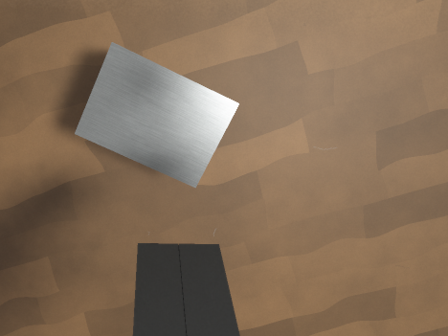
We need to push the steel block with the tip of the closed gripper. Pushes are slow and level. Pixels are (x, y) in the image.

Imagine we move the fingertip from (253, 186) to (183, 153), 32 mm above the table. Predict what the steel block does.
It slides, and turns clockwise by about 15° (seen from above).
